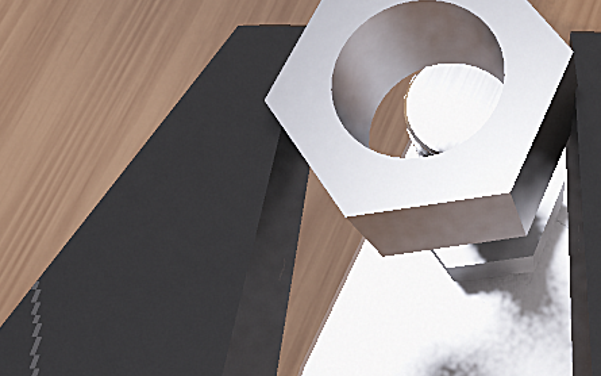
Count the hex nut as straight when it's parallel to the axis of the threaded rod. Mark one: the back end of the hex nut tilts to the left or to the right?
left
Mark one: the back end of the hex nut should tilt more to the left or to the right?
right
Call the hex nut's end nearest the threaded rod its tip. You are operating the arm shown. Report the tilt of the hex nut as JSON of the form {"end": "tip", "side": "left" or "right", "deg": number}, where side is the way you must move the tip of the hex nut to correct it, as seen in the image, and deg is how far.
{"end": "tip", "side": "left", "deg": 3.9}
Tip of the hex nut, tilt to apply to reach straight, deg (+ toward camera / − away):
-4.7°
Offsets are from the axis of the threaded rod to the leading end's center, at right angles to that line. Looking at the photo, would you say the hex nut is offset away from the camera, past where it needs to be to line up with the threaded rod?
No
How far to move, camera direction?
9 mm away from the camera.
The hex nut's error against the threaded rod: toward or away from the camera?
Toward
